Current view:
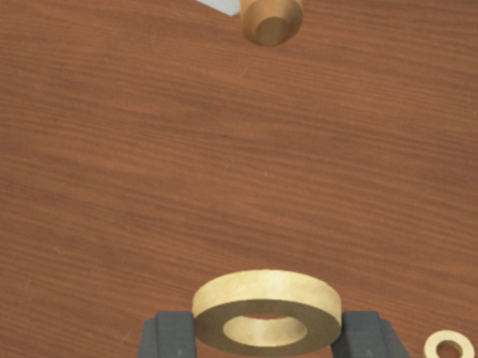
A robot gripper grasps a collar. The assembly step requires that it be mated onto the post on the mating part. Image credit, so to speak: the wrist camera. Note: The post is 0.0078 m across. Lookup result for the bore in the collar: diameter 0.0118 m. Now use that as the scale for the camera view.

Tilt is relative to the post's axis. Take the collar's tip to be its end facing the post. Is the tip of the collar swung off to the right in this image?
Yes.
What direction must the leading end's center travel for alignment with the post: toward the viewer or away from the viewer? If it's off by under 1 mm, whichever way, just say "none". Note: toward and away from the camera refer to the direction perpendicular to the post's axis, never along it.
Toward
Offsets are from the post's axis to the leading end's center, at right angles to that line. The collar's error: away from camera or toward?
Away from the camera.
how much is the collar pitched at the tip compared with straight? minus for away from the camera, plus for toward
+6°
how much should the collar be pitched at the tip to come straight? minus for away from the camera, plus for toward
-6°
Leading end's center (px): [265, 303]
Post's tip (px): [272, 31]
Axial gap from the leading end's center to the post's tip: 23.1 mm
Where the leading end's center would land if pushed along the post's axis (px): [259, 181]
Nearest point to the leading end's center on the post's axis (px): [282, 169]
